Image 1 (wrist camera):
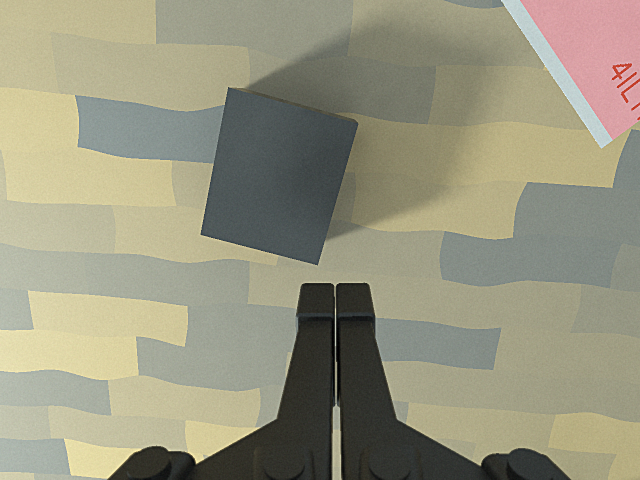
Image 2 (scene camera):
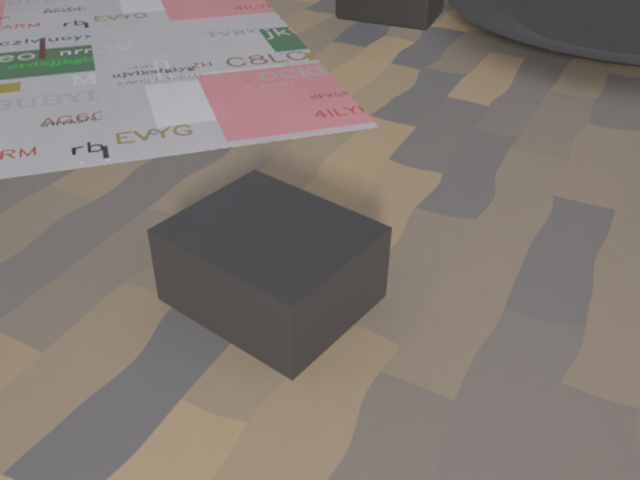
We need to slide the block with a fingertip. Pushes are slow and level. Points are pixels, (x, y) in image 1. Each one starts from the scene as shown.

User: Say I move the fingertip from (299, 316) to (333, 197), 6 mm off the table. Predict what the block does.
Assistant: It slides, and turns counterclockwise by about 35° (seen from above).

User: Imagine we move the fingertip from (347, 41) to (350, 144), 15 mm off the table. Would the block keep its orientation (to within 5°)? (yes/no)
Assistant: no

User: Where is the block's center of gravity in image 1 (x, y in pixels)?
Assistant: (279, 175)

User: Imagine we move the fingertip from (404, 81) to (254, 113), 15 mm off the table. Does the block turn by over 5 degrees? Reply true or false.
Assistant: true

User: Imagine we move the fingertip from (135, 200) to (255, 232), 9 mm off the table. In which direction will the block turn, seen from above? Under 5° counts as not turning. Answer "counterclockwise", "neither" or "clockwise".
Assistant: counterclockwise

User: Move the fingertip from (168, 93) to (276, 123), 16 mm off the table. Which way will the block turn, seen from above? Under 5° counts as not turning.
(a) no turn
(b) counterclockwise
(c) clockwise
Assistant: c

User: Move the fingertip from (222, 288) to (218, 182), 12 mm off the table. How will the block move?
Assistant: It slides, and turns clockwise by about 35° (seen from above).

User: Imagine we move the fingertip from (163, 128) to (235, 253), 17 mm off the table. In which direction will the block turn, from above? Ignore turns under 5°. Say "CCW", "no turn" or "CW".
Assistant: CCW

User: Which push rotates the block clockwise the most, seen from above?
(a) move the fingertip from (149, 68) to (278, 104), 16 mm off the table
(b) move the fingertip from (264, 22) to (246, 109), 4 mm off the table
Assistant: (a)
